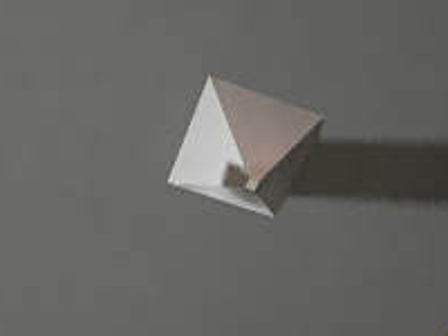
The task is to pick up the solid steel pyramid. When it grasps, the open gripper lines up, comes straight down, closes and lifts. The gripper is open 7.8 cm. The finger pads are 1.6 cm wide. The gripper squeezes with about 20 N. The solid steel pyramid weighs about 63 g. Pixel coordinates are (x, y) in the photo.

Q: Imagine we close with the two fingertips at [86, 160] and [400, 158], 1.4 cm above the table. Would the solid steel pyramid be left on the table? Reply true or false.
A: true
